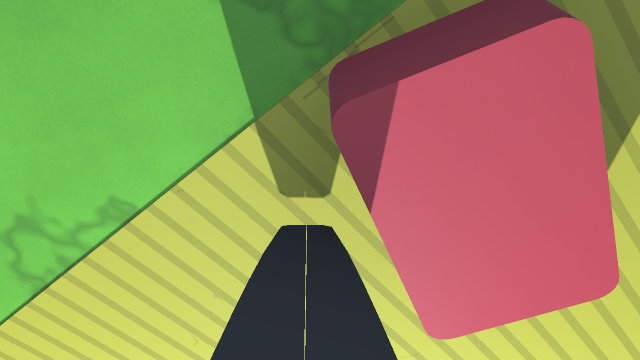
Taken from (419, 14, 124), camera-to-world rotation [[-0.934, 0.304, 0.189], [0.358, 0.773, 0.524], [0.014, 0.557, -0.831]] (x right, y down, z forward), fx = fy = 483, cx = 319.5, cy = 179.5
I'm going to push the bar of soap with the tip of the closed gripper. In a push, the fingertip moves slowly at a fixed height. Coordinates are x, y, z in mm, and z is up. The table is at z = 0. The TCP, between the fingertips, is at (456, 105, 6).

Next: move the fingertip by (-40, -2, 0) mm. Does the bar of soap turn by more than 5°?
No
